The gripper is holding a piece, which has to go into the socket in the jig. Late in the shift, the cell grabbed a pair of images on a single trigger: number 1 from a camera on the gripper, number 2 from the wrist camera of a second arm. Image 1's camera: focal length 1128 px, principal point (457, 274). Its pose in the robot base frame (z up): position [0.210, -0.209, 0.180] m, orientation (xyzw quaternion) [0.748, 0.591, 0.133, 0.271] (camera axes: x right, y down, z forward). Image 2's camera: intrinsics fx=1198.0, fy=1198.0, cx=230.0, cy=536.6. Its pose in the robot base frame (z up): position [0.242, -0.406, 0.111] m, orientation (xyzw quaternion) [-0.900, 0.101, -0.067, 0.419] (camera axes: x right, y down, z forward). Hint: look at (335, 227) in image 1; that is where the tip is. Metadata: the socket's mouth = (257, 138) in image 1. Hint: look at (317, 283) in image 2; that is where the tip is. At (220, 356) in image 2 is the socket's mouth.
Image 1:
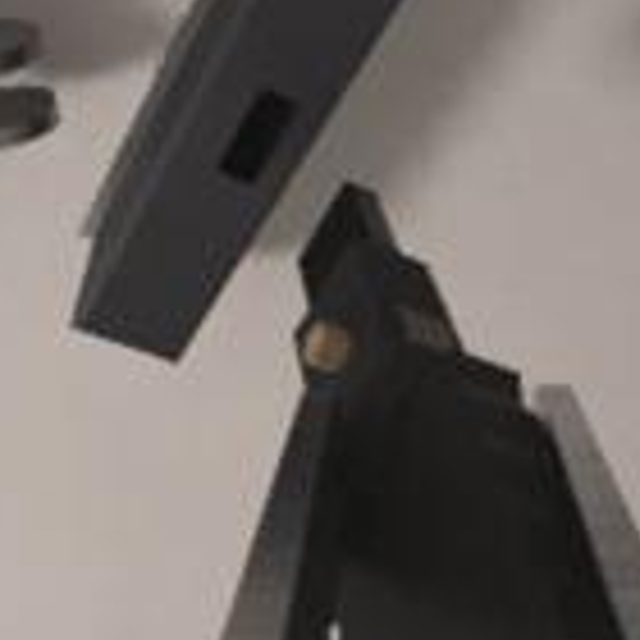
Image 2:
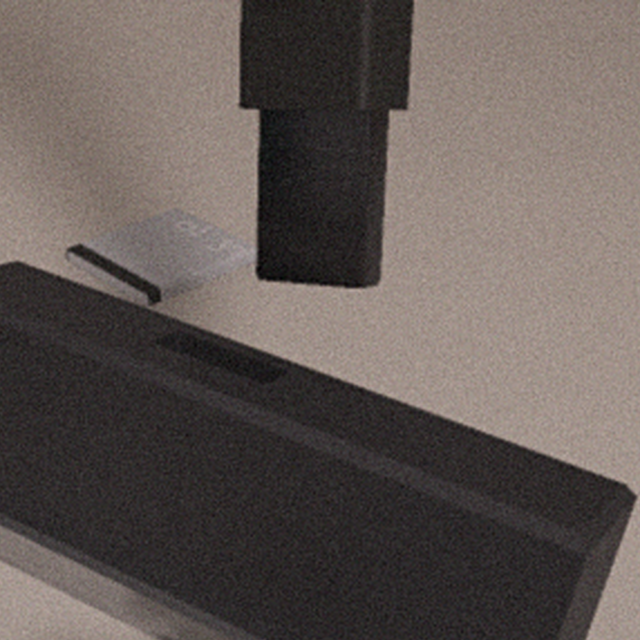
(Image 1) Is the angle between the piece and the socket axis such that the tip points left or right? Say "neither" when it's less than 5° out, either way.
Left

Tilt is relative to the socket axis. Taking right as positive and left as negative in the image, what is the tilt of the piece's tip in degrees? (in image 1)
-9°

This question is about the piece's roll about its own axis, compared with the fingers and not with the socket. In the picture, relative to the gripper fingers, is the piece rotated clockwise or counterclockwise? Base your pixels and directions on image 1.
It's rotated clockwise.

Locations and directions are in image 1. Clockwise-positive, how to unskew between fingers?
-32°

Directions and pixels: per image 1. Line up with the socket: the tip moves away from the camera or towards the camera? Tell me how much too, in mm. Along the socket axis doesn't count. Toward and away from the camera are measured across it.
9.9 mm towards

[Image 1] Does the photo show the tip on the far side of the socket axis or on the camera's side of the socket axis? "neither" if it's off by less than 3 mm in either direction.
Far side

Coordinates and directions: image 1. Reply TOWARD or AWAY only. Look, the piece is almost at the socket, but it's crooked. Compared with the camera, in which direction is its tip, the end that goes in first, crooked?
AWAY

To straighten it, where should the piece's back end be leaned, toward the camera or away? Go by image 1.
It should be leaned away from the camera.

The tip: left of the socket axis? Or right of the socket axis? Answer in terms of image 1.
Right

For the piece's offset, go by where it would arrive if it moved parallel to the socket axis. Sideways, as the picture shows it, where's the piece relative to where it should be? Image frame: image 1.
Too far right
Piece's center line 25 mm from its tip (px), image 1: (365, 315)
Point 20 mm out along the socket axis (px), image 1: (248, 218)
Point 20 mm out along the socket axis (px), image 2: (245, 200)
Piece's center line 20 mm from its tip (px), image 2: (322, 124)
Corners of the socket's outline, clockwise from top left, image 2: (149, 341), (178, 330), (290, 372), (264, 384)
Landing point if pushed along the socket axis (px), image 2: (305, 340)
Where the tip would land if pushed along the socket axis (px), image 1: (336, 195)
